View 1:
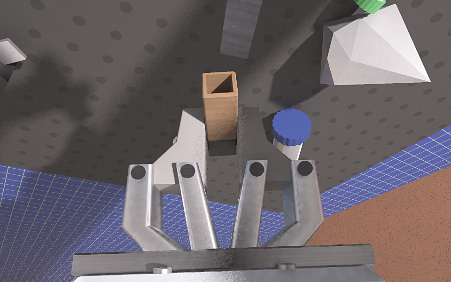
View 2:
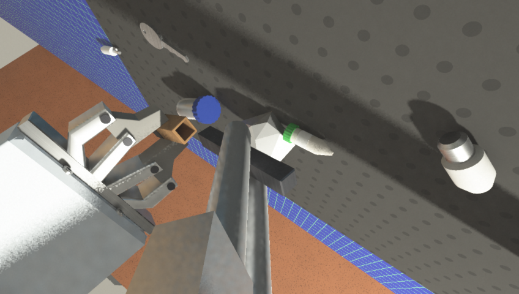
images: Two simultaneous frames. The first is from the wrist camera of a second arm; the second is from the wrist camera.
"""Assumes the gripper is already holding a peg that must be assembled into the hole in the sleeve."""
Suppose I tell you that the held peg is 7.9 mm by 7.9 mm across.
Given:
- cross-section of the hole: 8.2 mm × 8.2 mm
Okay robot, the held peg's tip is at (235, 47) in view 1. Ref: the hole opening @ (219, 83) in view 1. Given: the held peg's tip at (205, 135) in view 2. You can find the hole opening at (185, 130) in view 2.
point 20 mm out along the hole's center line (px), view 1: (216, 26)
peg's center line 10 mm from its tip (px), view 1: (241, 18)
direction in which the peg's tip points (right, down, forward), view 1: [-0.13, 0.46, 0.88]
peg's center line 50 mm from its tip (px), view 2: (273, 174)
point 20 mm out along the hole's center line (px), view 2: (206, 134)
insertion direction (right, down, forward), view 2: [-0.69, -0.14, 0.71]
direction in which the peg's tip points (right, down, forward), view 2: [-0.66, -0.32, 0.68]
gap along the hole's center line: 10.9 mm
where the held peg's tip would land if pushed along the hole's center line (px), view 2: (194, 133)
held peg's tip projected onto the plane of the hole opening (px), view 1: (234, 75)

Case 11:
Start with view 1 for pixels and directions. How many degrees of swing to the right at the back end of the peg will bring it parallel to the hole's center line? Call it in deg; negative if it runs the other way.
-8

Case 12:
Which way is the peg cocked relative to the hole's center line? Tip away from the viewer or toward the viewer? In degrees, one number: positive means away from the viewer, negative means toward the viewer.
8

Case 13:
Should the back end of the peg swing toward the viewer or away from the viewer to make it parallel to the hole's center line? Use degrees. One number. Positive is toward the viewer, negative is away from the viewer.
-8

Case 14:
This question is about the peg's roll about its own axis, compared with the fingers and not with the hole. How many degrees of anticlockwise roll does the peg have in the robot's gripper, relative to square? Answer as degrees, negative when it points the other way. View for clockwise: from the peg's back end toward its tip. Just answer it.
0

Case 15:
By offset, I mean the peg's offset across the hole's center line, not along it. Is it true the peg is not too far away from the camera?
No

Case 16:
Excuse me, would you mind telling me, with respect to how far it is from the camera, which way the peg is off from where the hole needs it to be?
Too far from the camera

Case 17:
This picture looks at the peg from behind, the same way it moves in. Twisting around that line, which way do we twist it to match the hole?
Counterclockwise.
